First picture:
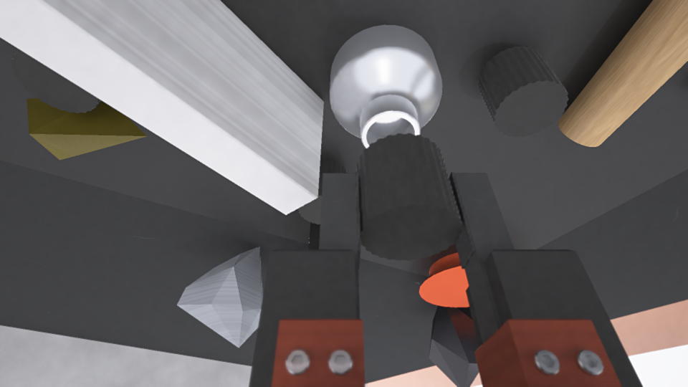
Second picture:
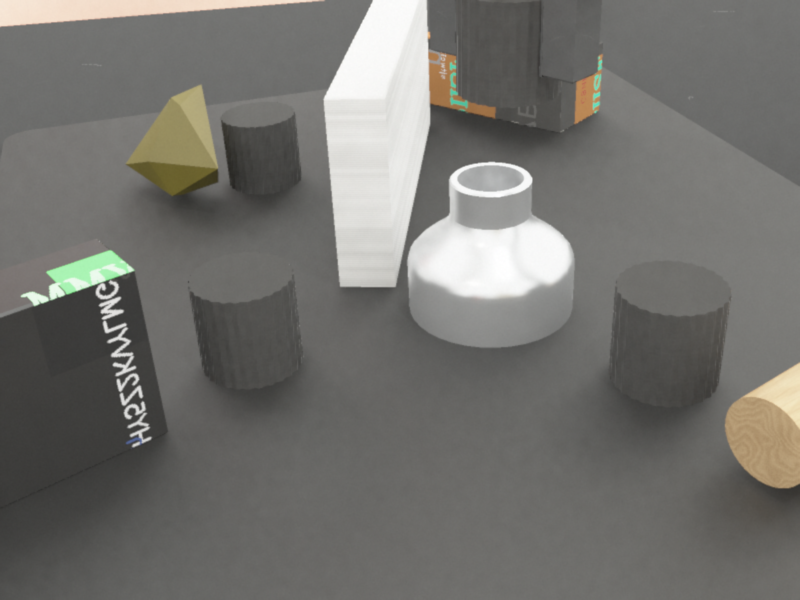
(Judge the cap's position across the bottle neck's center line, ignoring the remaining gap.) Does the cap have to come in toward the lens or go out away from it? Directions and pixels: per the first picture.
out

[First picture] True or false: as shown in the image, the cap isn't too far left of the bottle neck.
True
